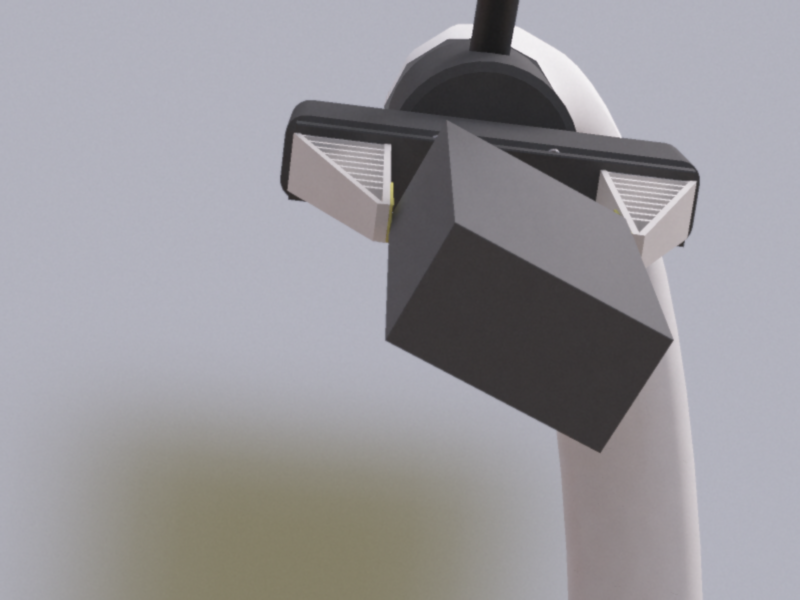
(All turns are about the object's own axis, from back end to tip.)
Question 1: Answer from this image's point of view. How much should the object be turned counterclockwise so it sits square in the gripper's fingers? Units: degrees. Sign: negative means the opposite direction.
22
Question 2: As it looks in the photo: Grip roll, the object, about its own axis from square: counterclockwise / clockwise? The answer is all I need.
clockwise
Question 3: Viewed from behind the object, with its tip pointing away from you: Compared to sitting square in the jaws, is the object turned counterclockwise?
yes
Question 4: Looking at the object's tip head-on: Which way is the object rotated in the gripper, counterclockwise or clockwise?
clockwise
